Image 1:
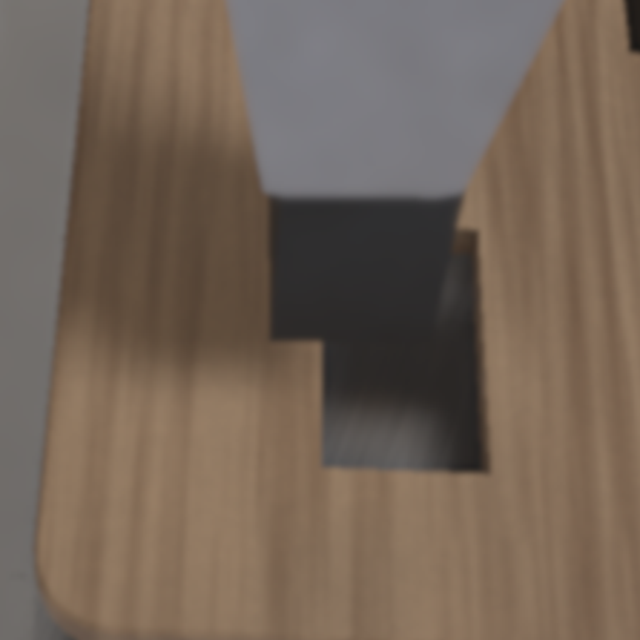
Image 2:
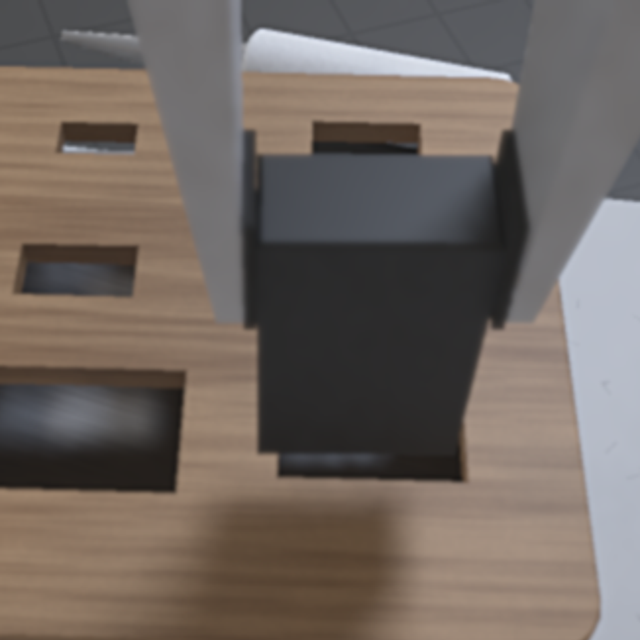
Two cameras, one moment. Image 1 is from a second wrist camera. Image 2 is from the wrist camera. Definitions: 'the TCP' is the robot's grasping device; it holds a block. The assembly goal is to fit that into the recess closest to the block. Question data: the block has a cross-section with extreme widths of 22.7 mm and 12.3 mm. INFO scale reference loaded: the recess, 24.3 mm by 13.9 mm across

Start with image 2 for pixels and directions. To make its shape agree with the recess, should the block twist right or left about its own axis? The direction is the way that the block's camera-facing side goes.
Left
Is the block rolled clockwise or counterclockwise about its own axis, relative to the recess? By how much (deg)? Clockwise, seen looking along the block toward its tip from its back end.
2 deg counterclockwise
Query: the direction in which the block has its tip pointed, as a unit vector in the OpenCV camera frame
[-0.01, 0.53, 0.85]
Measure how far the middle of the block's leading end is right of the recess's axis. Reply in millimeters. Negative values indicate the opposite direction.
-2.5
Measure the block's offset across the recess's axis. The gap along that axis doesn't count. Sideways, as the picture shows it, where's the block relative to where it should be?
Too far left
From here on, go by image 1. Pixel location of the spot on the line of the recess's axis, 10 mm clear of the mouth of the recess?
(416, 280)
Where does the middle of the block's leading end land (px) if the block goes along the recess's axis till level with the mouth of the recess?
(333, 309)
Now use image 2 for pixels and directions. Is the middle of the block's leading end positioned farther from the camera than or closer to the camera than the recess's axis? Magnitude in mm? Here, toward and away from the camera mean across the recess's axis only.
6.3 mm closer
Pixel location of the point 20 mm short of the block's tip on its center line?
(366, 302)
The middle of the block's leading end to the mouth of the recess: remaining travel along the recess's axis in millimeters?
13.1 mm
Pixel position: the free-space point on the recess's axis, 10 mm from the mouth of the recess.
(377, 389)
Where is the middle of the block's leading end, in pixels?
(353, 413)
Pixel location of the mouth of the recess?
(371, 434)
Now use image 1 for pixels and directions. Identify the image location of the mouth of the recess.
(403, 343)
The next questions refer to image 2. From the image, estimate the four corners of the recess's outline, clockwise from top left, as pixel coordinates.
(279, 389), (462, 393), (468, 482), (276, 477)
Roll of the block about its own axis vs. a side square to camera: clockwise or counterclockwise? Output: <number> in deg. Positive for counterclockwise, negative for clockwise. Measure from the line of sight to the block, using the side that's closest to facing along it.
8
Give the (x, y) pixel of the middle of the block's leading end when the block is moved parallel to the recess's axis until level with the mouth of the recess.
(347, 473)
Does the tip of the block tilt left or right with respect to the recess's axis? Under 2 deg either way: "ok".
ok
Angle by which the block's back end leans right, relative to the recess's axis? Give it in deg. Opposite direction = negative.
0
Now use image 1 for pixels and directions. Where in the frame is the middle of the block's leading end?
(344, 223)
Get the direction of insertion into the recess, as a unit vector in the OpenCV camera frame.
[-0.01, 0.53, 0.85]
